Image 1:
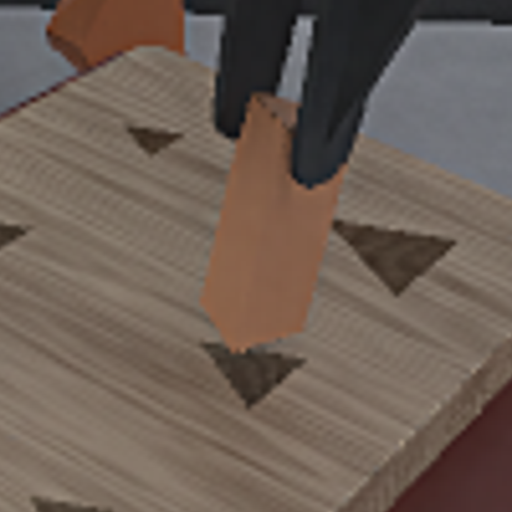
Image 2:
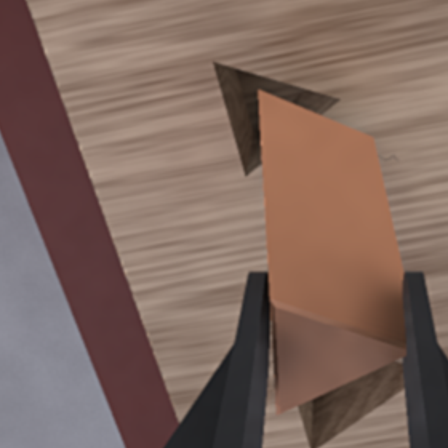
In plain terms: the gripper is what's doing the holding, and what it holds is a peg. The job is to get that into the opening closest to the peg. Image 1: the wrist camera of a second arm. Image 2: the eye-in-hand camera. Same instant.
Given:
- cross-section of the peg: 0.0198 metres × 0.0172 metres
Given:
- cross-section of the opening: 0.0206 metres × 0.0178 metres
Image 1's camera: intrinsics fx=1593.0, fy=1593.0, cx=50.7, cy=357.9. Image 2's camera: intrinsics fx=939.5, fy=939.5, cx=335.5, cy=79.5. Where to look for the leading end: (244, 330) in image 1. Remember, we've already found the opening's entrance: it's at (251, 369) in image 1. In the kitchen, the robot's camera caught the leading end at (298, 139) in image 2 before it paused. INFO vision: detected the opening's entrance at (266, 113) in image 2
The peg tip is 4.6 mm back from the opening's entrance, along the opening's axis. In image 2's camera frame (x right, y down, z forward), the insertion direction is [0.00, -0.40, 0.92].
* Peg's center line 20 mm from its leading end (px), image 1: (269, 230)
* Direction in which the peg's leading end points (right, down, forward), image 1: [-0.16, 0.88, 0.45]
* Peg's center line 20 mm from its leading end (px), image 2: (308, 228)
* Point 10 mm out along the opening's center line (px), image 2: (261, 143)
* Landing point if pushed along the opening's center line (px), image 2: (299, 126)
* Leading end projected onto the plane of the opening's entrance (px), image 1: (240, 350)
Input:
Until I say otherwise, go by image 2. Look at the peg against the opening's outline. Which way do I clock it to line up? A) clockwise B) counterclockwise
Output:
B
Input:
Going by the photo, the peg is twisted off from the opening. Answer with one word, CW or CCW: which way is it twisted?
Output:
CW
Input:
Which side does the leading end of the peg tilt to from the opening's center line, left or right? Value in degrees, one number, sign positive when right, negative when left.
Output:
-6.9
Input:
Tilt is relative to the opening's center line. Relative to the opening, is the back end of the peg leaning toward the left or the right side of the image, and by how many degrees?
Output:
Toward the right side, 6.9 degrees
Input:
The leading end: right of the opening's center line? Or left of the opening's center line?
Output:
Right
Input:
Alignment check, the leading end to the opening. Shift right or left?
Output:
Left
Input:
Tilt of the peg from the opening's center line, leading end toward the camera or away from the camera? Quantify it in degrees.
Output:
8.8 degrees toward
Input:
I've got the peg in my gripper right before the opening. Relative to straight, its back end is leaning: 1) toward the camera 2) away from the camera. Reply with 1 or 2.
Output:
2
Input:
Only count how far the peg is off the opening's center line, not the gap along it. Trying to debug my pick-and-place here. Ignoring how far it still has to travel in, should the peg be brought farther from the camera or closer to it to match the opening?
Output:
Closer
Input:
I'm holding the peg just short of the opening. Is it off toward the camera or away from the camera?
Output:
It's off away from the camera.
